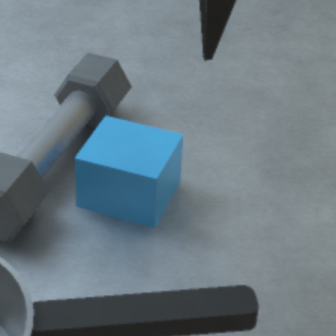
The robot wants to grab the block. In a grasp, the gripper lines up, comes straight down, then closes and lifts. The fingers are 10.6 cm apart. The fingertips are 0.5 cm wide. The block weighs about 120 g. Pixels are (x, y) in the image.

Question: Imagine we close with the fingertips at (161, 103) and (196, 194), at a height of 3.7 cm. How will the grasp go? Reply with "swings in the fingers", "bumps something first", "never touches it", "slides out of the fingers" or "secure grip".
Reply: slides out of the fingers
